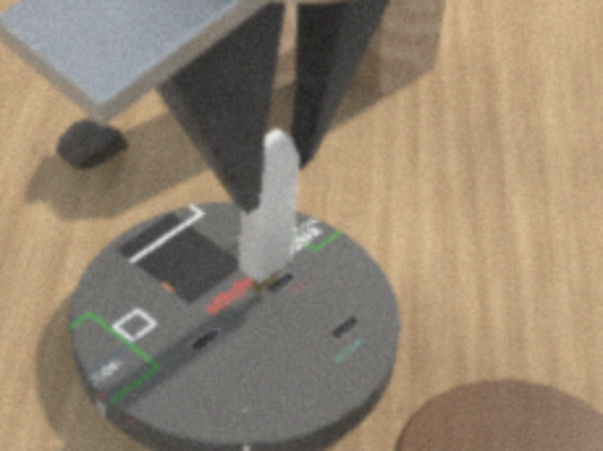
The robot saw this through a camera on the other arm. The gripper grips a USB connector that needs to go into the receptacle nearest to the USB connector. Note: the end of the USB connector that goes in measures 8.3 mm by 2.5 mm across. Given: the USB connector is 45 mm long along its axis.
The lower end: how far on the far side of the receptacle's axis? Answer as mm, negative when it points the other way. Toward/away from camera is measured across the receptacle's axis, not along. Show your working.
Lower end at (264, 284), receptacle at (281, 282)
Gap along the axis ≈ 3.5 mm
Pushed straight in, it lands at (264, 294)
Its miss has a component of 12.2 px closer to the camera
Scale that way ≈ 2.85 px/mm
Offset = 12.2 / 2.85 = 4.3 mm
Answer: -4.3
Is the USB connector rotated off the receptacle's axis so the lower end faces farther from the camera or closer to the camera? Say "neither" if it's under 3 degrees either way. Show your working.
If it were straight, the USB connector would be seen about 44° from end-on
It's seen about 44° from end-on
Its rear end leans 44 - 44 = 0°
Answer: neither
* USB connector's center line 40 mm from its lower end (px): (271, 160)
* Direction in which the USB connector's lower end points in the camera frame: [-0.03, 0.64, 0.77]
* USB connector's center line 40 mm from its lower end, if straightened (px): (271, 160)
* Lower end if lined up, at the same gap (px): (281, 273)
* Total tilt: 0 degrees
